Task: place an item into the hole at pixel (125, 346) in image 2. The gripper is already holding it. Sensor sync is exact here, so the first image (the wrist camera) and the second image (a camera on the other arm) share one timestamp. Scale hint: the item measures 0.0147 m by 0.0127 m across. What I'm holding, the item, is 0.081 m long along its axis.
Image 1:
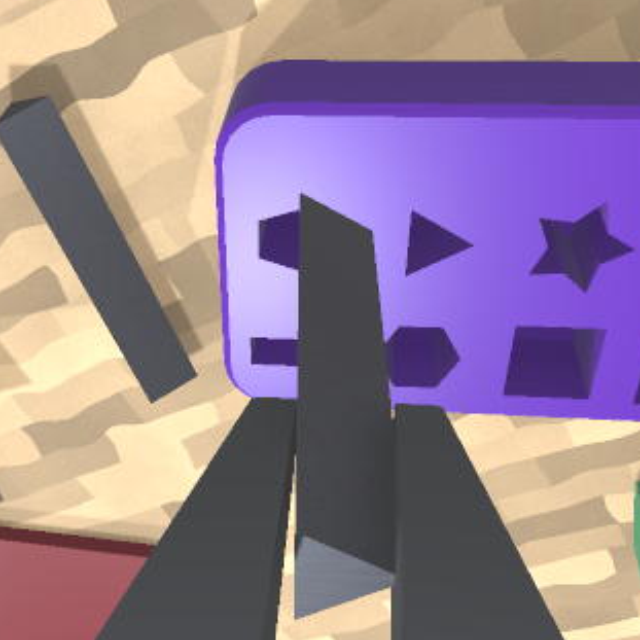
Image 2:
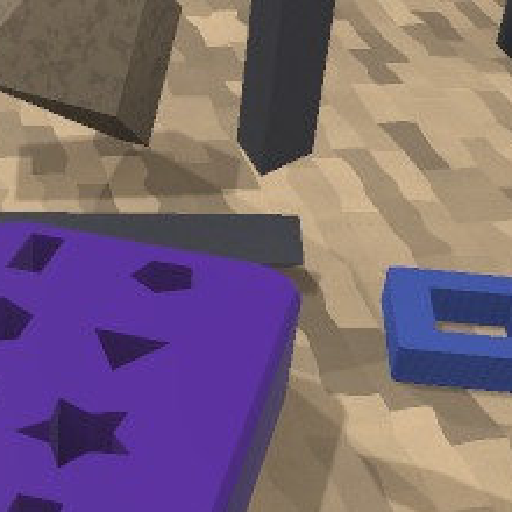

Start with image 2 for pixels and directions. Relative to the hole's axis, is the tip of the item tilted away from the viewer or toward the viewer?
Away
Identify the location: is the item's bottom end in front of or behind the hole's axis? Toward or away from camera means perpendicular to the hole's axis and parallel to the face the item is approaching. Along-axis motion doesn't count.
Behind
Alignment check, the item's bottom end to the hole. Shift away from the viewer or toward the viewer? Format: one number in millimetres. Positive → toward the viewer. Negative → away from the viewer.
17.2
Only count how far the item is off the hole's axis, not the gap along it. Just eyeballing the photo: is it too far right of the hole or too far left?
It's too far right.
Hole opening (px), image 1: (430, 244)
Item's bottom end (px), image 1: (323, 230)
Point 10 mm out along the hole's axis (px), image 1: (431, 268)
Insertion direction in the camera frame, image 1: [0.13, -0.65, 0.75]
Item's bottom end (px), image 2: (269, 156)
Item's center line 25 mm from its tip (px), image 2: (287, 18)
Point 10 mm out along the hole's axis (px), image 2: (128, 301)
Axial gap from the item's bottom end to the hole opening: 33.5 mm
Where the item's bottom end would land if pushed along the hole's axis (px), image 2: (248, 314)
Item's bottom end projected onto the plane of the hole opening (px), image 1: (332, 151)
